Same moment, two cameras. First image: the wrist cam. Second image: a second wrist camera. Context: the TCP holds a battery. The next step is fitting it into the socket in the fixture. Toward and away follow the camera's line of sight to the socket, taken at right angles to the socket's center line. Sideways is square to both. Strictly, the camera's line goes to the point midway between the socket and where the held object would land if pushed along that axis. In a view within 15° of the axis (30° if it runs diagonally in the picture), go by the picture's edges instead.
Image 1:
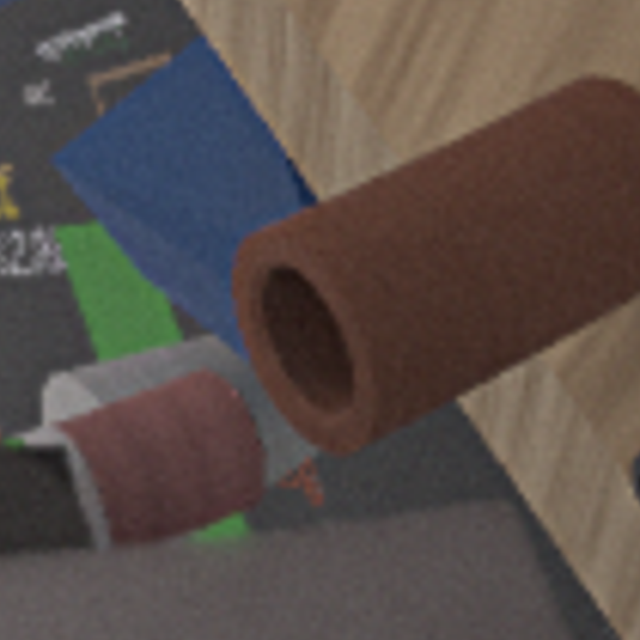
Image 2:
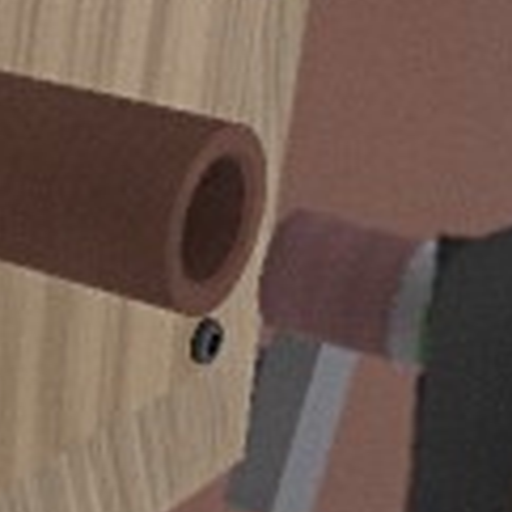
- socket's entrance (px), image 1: [300, 344]
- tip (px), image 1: [229, 437]
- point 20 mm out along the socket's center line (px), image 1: [52, 455]
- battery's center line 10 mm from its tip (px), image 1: [98, 488]
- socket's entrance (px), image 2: [219, 221]
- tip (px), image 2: [282, 266]
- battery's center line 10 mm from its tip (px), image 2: [391, 296]
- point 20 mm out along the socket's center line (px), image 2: [424, 276]
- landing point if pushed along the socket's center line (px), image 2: [193, 241]
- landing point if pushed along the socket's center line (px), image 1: [335, 386]
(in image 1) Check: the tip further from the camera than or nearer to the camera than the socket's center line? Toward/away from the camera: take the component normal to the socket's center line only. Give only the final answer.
nearer
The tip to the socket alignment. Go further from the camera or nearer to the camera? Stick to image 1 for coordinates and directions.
further
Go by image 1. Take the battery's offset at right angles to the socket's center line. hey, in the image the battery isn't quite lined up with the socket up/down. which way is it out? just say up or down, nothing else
down
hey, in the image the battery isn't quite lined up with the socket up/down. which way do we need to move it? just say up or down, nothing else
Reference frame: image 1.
up
